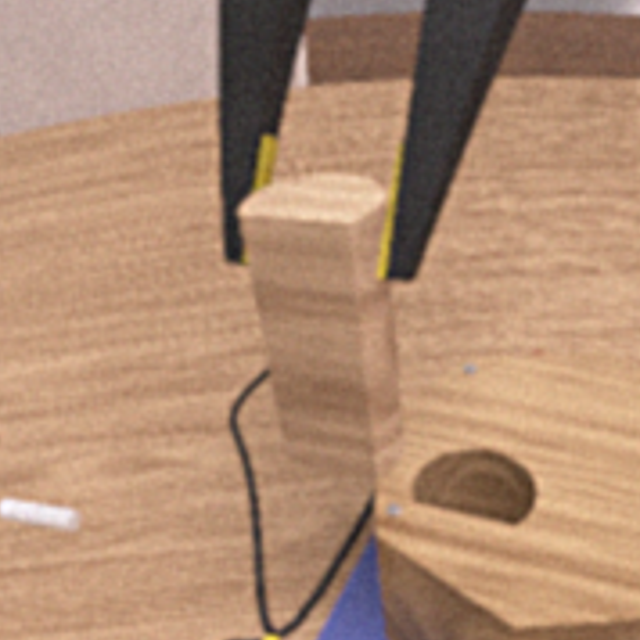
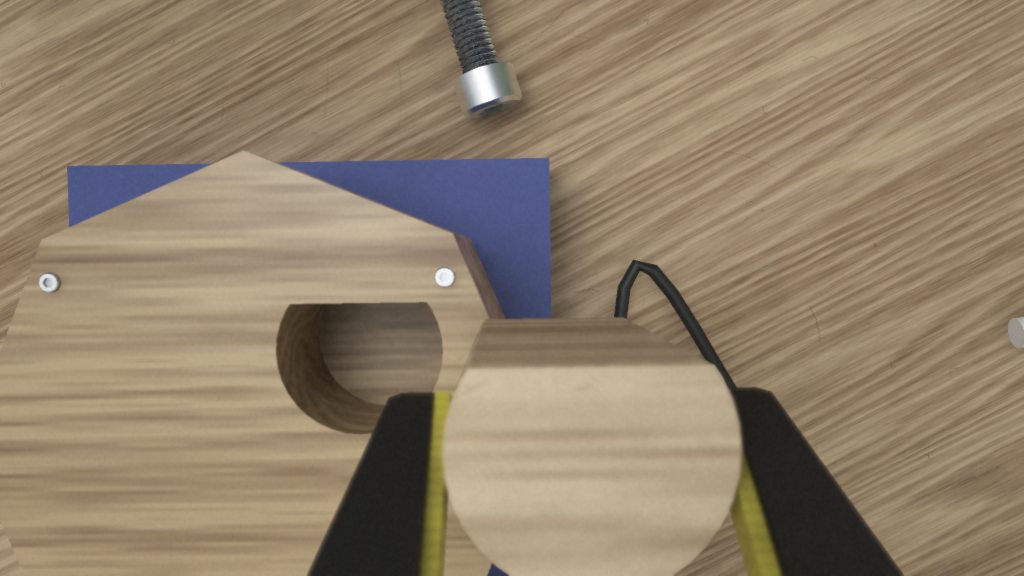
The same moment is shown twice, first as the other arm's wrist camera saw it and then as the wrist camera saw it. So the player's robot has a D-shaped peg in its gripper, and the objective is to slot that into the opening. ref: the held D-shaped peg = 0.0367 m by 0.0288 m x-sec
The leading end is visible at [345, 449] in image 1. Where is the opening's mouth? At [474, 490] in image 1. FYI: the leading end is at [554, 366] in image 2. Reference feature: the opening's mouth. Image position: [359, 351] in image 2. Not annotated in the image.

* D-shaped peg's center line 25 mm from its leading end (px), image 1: [336, 384]
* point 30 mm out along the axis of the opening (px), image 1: [477, 409]
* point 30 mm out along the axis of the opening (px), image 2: [325, 368]
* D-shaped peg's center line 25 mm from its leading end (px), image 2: [562, 383]
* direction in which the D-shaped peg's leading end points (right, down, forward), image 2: [-0.01, -0.04, 1.00]
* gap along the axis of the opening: 0.8 mm
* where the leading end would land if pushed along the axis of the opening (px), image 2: [554, 365]
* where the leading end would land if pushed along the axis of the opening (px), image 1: [345, 451]
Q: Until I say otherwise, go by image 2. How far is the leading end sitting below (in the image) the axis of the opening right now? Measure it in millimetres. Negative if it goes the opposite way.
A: +3.1
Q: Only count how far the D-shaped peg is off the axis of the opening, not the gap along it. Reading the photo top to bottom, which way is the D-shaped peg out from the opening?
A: Toward the bottom
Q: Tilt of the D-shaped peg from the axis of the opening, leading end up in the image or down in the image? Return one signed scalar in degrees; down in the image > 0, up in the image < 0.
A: 0
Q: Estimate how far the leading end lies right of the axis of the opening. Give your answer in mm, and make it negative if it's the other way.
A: +42.9
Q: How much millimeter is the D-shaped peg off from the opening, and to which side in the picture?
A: 42.9 mm to the right
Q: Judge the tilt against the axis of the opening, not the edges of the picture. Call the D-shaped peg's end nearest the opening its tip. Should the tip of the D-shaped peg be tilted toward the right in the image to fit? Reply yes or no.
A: yes
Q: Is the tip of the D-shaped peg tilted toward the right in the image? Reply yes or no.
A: no
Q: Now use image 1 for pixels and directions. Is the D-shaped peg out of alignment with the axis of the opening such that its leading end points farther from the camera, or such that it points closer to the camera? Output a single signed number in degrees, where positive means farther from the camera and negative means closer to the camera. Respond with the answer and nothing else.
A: -1
